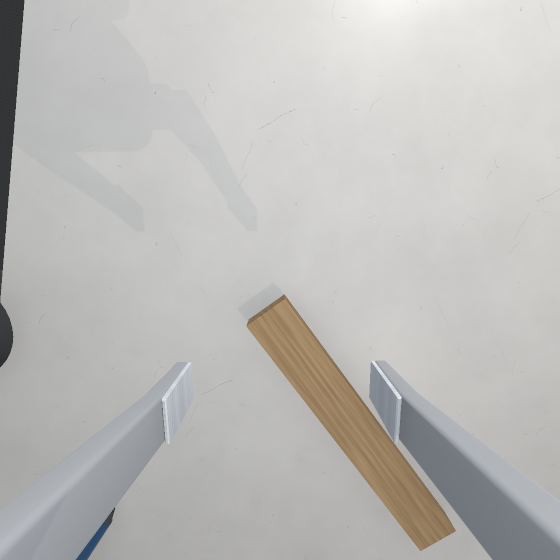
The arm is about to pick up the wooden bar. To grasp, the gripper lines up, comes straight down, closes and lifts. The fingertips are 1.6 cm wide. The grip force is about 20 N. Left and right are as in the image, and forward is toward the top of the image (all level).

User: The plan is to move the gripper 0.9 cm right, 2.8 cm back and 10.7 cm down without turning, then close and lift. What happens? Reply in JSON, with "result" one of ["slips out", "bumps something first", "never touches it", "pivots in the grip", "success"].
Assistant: {"result": "pivots in the grip"}

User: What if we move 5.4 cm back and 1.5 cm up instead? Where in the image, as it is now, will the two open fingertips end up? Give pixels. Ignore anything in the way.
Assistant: (187, 528) and (375, 527)

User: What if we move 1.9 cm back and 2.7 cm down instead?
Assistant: (210, 387) and (351, 386)
